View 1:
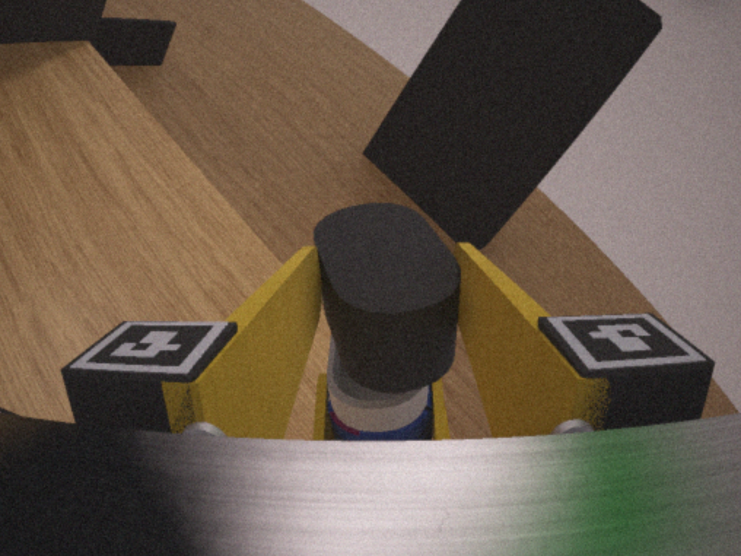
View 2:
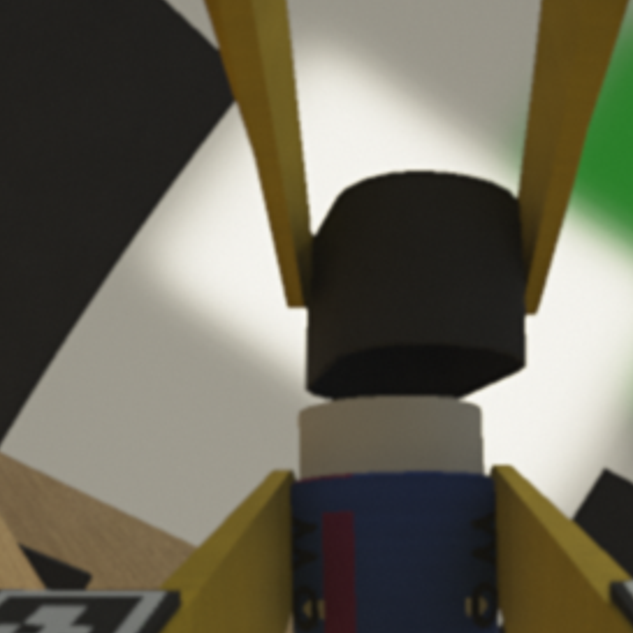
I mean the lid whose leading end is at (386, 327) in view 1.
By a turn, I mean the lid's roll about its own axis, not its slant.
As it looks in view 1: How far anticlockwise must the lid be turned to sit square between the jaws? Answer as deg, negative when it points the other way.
-18

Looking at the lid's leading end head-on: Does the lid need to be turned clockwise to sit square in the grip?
no

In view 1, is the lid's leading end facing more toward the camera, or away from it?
away

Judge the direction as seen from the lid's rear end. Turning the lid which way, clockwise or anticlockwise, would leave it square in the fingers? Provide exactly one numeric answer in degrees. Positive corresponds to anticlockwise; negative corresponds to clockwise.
-18
